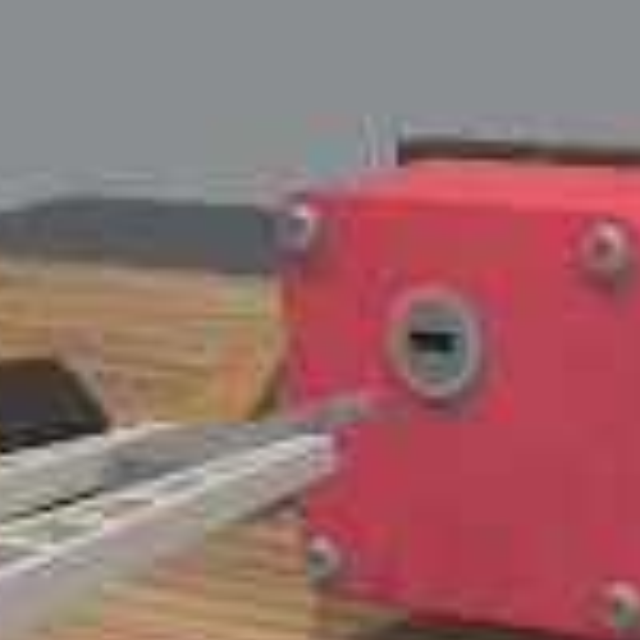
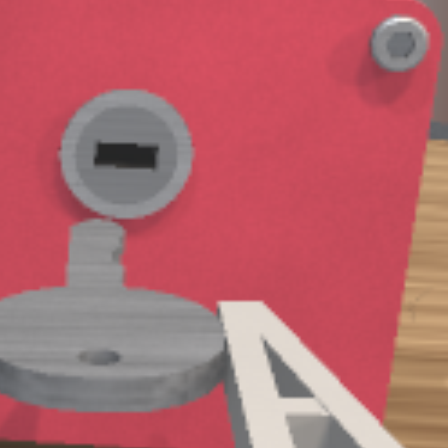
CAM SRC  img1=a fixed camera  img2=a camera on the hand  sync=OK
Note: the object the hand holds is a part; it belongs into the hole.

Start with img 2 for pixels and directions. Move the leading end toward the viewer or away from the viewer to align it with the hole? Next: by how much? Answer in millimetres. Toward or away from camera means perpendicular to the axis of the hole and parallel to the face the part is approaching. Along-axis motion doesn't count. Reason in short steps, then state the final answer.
Img 2: leading end at x=100, y=228, hole at x=126, y=155
Img 1: leading end at x=377, y=399, hole at x=432, y=342
Let g be the gap along the axis, d the offset away from img 2's camera, and s the offset to the right in img 2
s ≈ -3.5 mm
In img 2 it looks 8.9 mm out along the axis: 0.25 g + 0.97 d + 0.04 s = 8.9
In img 1 it looks 10.3 mm out along the axis: 0.66 g + 0.17 d - 0.74 s = 10.3
Solving: g = 9.9 mm, d = 6.8 mm
So: toward, 6.8 mm
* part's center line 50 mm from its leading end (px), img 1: x=149, y=471
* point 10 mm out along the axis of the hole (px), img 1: x=389, y=355
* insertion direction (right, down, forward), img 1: [0.75, -0.23, 0.61]
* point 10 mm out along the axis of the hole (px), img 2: x=127, y=176
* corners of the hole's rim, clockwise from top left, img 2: x=95, y=142, x=158, y=145, x=156, y=169, x=94, y=166
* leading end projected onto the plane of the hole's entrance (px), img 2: x=100, y=206
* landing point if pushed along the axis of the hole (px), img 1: x=419, y=385
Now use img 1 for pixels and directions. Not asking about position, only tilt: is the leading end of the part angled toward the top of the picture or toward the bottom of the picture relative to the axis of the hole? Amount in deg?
0°
